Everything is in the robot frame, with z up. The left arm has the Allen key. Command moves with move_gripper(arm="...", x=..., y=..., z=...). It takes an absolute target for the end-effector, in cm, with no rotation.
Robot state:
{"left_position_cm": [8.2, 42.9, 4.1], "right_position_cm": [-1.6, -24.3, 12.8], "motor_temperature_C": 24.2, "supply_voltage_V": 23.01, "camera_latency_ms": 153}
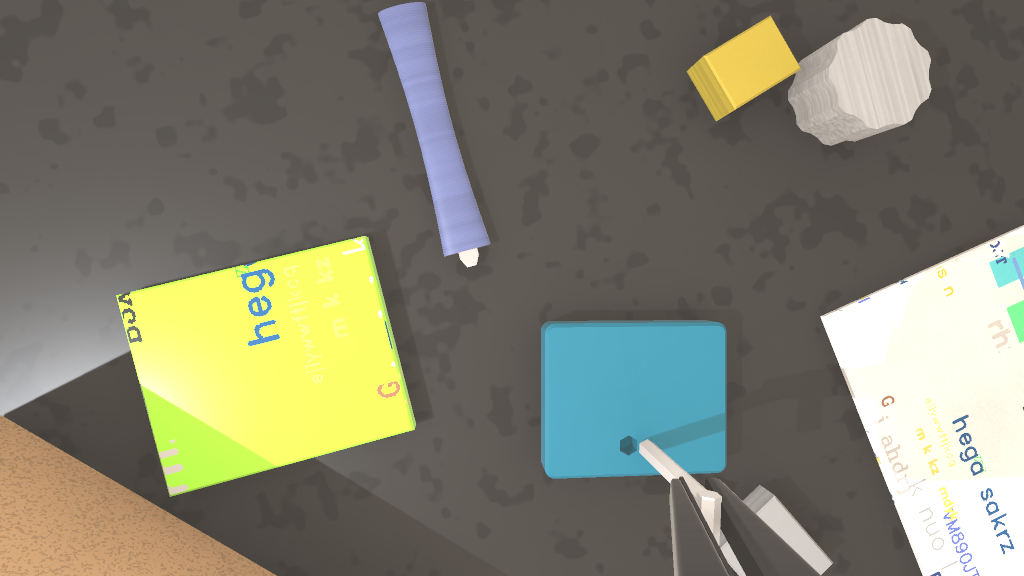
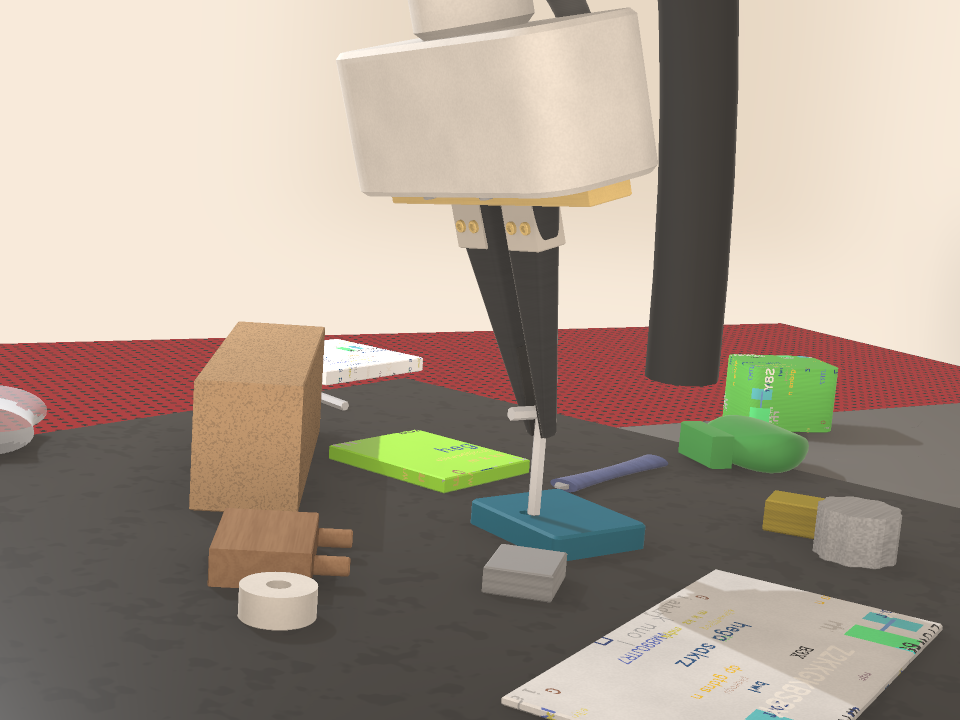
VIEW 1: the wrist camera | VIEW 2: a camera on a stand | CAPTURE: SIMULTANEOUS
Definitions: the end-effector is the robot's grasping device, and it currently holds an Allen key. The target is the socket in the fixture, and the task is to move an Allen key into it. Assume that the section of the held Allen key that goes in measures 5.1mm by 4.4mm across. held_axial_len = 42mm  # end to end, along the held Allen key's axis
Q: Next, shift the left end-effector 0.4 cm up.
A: move_gripper(arm="left", x=8.2, y=42.9, z=4.5)
